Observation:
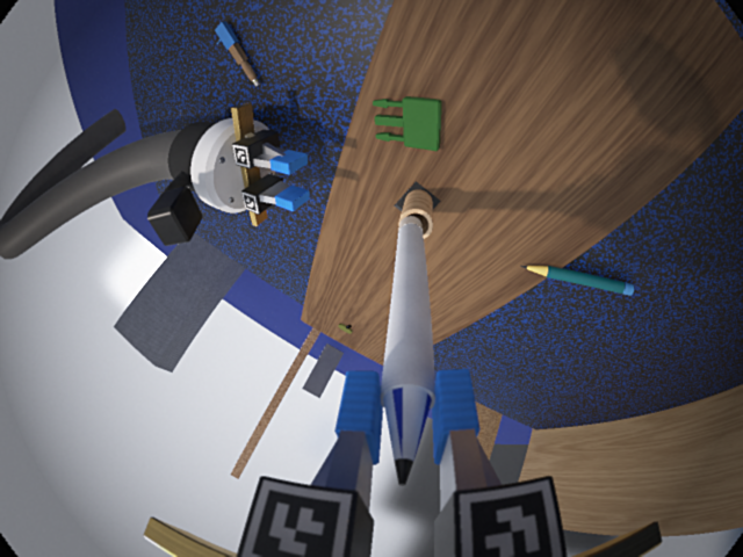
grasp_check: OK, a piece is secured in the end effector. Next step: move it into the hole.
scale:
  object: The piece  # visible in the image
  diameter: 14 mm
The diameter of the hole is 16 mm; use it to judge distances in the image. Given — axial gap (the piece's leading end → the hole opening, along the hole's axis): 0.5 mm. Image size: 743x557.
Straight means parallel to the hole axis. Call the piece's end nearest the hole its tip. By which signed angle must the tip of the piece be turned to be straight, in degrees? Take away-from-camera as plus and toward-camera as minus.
-2°
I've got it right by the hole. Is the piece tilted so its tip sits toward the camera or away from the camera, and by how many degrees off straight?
Tip away from the camera, 2°
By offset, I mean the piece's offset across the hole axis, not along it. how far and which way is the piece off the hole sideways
3 mm left
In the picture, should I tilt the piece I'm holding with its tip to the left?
No
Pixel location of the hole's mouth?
(415, 225)
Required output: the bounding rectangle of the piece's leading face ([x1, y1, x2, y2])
[400, 217, 420, 235]
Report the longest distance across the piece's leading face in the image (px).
20 px
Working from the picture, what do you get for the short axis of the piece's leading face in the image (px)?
18 px
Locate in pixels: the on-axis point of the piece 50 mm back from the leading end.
(410, 264)
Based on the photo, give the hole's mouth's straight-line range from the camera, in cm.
17.3 cm
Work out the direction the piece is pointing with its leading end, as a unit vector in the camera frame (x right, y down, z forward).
[0.12, -0.51, 0.85]
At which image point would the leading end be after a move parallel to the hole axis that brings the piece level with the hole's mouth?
(410, 226)
